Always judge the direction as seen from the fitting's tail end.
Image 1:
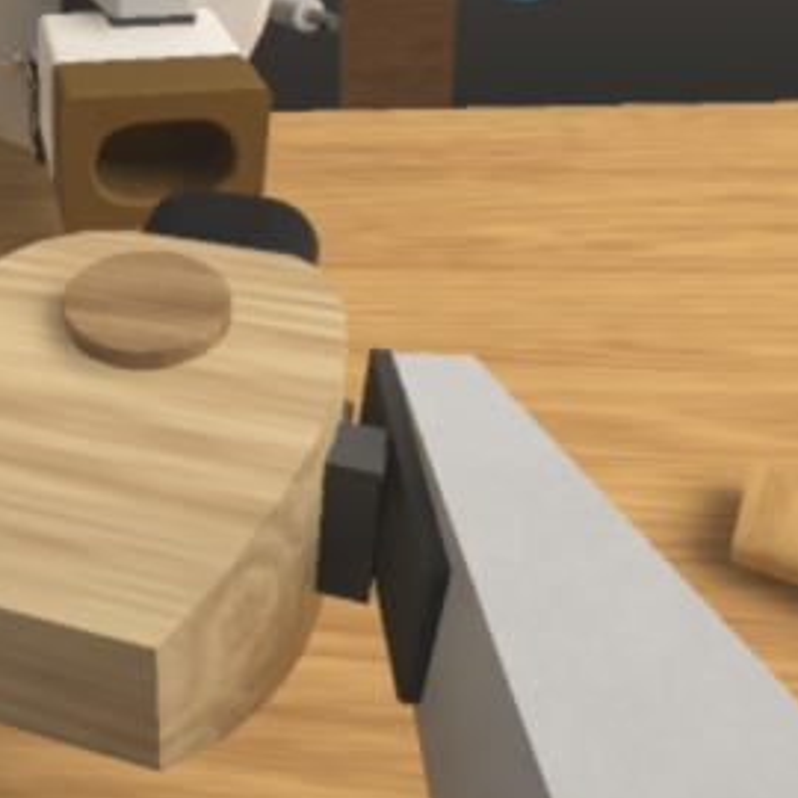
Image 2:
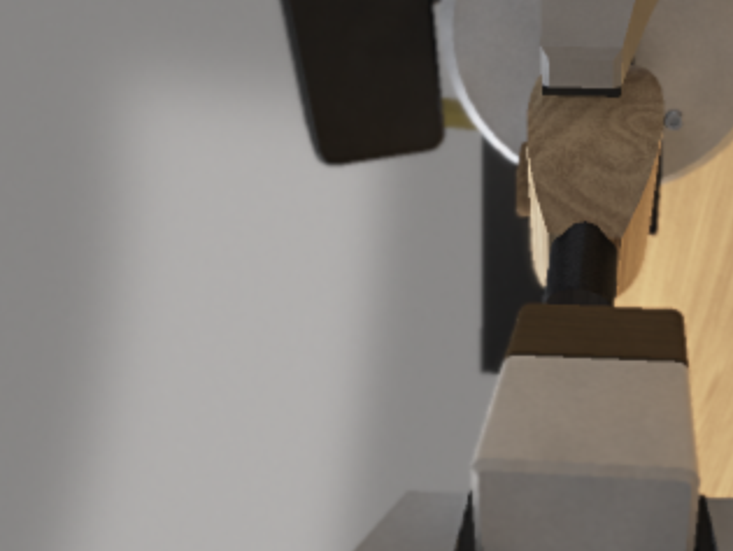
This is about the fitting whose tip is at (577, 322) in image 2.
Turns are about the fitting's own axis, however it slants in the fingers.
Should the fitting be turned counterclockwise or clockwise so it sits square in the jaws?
clockwise
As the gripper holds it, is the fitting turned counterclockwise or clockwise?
counterclockwise
